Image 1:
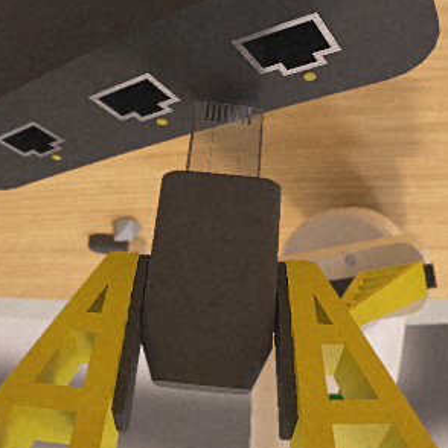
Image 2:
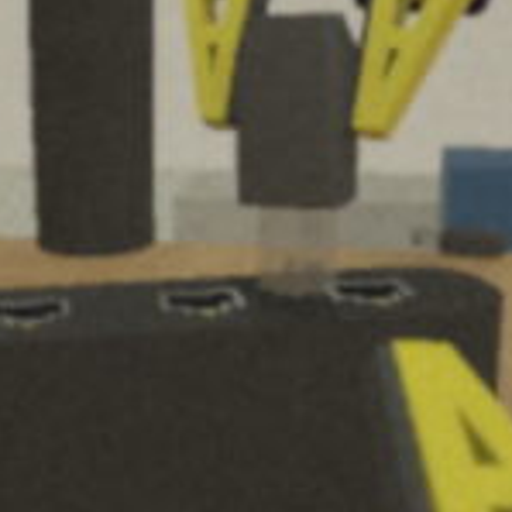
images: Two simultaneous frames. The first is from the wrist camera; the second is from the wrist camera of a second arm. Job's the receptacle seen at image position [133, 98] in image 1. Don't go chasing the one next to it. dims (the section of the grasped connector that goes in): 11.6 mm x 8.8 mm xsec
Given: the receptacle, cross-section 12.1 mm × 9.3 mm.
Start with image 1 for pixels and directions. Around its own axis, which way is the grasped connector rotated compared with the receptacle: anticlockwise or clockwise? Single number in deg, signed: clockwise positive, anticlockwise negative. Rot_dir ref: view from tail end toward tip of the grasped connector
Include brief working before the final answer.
Across its tip, its midline runs from (195, 111) to (262, 117)
Matched to the receptacle, that would run from (201, 122) to (258, 106)
So it's rolled about 34° clockwise
So: 34

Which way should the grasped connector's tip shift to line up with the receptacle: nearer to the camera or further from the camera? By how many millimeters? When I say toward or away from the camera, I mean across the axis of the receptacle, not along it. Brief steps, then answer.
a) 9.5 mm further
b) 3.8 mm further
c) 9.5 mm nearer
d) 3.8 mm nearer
Image 1: tip at (228, 114), receptacle at (133, 98)
Image 2: tip at (298, 287), receptacle at (201, 300)
Let g be the gap along the axis, d the offset away from image 1's camera, and s the offset to the right in image 1
s ≈ 17.1 mm
In image 1 it looks 0.0 mm out along the axis: 0.83 g + 0.55 d - 0.06 s = 0.0
In image 2 it looks 1.9 mm out along the axis: 0.95 g - 0.27 d - 0.16 s = 1.9
Solving: g = 3.8 mm, d = -3.8 mm
So: b
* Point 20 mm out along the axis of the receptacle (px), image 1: (117, 198)
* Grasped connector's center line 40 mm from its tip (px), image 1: (205, 347)
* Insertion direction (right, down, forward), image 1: [0.06, -0.92, 0.39]
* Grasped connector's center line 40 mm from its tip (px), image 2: (296, 51)
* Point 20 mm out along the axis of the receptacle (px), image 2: (199, 190)
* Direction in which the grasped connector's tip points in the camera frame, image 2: [0.04, 0.98, 0.21]
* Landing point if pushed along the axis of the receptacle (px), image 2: (297, 308)
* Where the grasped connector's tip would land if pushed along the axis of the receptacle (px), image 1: (229, 96)

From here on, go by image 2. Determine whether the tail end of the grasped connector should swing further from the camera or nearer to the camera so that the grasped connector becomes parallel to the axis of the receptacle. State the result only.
Nearer
